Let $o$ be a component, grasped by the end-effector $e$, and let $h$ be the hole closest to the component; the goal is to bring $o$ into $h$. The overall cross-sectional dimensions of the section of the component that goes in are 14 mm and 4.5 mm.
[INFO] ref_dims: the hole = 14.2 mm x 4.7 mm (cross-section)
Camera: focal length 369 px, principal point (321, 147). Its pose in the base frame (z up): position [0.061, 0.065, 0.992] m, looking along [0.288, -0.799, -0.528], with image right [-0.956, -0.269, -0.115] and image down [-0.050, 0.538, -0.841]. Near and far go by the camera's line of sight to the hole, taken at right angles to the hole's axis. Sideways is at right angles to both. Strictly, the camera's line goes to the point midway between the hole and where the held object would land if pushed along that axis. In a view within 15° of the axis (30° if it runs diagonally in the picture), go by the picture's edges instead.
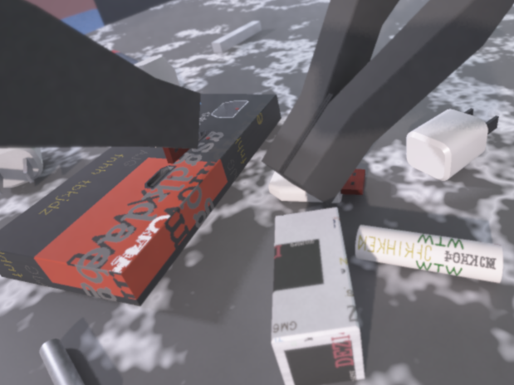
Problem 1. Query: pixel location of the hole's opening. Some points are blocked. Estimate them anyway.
(159, 176)

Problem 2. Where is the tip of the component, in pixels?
(178, 155)

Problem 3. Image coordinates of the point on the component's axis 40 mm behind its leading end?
(147, 60)

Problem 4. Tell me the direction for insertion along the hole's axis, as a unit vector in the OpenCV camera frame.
[0.11, 0.84, 0.53]

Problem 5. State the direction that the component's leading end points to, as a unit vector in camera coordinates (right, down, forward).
[0.10, 0.87, 0.48]

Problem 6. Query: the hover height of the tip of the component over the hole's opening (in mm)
6.7 mm

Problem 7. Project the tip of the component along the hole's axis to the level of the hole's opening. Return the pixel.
(183, 168)

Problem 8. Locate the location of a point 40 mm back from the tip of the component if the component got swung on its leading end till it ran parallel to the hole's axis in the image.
(143, 62)

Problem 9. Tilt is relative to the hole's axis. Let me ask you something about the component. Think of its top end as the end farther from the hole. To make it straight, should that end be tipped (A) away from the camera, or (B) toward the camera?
B

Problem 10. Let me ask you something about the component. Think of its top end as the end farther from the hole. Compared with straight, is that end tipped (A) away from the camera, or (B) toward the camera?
A

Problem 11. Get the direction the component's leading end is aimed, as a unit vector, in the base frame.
[0.00, 0.06, -1.00]

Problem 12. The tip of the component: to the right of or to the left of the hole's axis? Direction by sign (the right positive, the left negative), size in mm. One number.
10.3

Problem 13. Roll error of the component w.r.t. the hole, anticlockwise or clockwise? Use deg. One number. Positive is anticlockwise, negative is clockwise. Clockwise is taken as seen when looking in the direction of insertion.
2

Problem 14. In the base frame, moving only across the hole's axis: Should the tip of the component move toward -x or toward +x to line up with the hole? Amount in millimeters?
+x, 7.7 mm

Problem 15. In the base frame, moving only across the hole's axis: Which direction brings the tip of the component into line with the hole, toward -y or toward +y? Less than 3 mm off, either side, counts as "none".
+y

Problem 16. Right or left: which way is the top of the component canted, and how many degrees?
Right, 2 degrees

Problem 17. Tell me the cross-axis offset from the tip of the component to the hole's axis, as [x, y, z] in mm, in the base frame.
[7.7, 6.8, 0.0]
